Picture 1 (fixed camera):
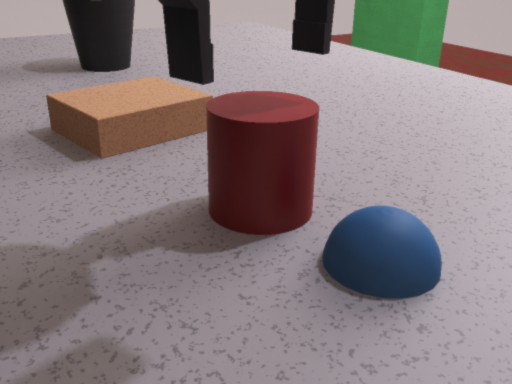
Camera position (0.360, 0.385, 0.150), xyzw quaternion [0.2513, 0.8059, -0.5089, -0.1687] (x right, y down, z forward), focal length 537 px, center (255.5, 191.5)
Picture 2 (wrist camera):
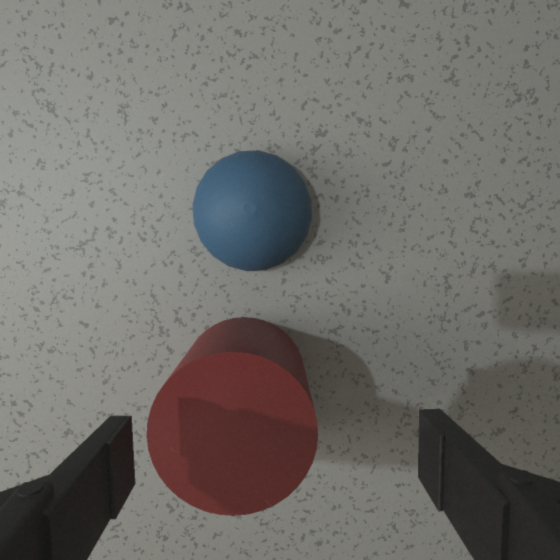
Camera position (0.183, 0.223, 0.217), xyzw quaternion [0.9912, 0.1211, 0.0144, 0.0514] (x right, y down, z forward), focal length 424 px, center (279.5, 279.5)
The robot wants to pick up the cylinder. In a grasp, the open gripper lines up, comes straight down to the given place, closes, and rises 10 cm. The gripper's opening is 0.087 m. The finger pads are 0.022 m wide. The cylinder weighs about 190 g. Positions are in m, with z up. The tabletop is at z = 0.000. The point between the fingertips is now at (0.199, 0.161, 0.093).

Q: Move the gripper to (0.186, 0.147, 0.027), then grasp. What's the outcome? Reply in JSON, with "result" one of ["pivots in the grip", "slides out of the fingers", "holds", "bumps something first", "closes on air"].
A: {"result": "holds"}

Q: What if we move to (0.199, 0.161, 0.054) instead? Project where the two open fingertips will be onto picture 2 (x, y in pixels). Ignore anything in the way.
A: (166, 400) and (384, 395)

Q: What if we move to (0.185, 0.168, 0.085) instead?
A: (102, 407) and (373, 401)

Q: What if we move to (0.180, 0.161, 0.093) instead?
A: (69, 435) and (355, 428)

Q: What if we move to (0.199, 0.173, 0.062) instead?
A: (167, 378) and (399, 373)

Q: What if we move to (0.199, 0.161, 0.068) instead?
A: (156, 415) and (395, 410)

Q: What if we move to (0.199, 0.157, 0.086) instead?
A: (138, 449) and (407, 443)

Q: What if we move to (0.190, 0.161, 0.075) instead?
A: (122, 418) and (374, 412)
